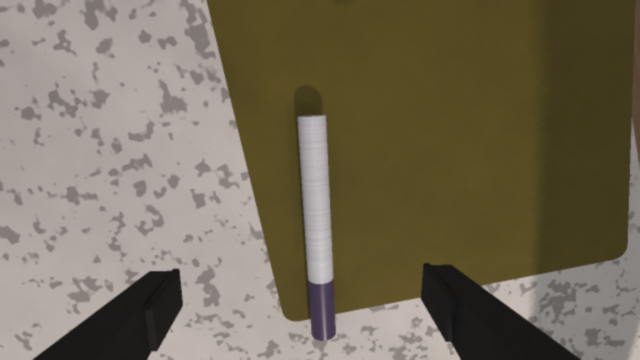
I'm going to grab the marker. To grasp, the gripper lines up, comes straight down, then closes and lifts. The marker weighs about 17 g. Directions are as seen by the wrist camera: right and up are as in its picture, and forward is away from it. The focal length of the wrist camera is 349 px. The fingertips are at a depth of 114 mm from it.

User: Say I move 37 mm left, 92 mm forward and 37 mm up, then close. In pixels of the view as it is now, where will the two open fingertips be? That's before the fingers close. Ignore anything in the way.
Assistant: (181, 174) and (314, 173)

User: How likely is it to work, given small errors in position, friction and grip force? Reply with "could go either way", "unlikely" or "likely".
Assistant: unlikely

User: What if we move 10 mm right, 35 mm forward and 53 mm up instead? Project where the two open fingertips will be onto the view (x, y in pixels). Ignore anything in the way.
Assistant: (237, 134) and (420, 134)

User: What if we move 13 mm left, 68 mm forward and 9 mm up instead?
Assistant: (209, 228) and (359, 226)

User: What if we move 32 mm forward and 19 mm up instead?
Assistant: (212, 215) and (399, 213)

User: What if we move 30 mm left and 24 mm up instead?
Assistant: (87, 213) and (330, 210)
